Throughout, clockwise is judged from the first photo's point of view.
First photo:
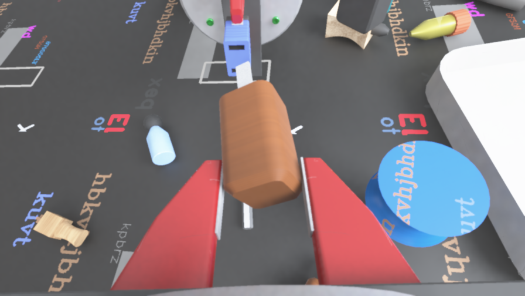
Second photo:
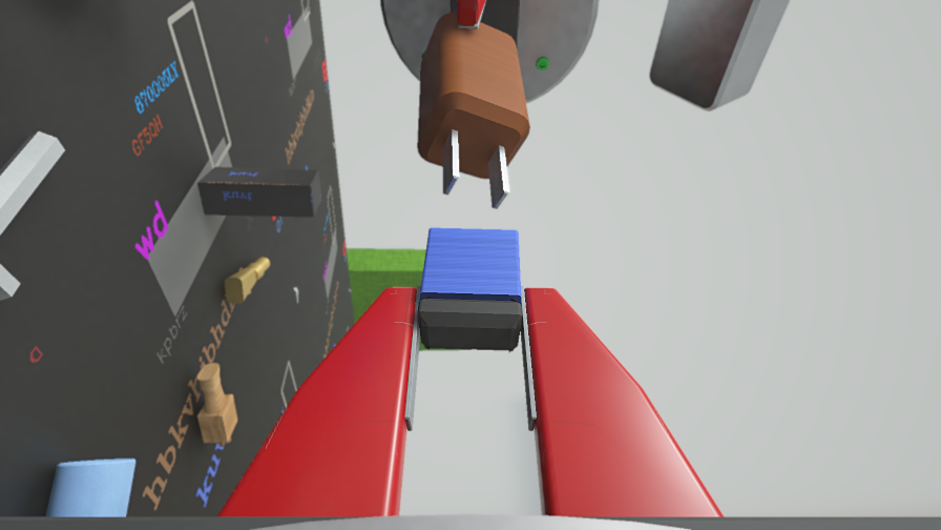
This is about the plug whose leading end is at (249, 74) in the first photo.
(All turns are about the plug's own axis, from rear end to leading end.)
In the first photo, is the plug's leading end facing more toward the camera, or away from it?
Away
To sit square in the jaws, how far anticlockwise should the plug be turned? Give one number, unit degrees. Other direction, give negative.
-24
